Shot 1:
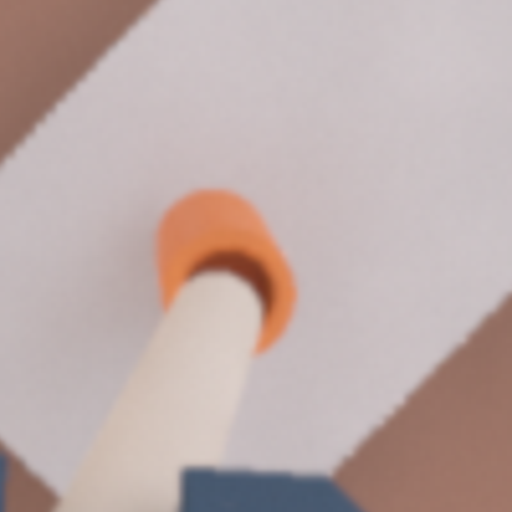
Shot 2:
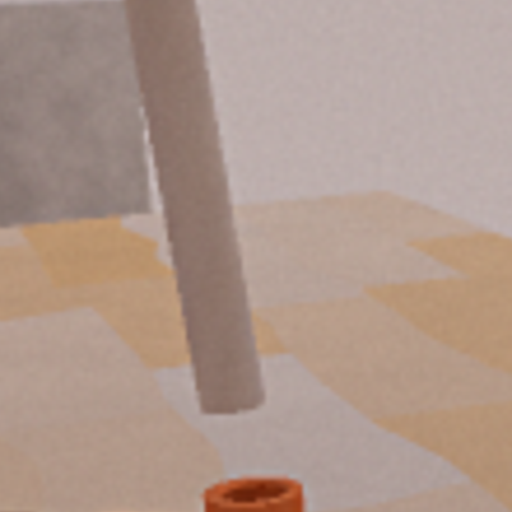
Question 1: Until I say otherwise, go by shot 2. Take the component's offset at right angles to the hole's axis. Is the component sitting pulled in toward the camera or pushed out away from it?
Pulled in toward the camera, 0.8 mm.
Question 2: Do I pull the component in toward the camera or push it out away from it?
Push it out away from the camera, 0.8 mm.
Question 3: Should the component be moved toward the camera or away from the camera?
away from the camera
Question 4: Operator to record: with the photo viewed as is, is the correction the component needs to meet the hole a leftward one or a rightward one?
Rightward
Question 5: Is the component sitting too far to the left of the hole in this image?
Yes
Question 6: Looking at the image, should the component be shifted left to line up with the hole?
No
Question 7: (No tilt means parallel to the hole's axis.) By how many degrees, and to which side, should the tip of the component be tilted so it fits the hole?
5° to the left
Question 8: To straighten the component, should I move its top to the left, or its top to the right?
Top to the right
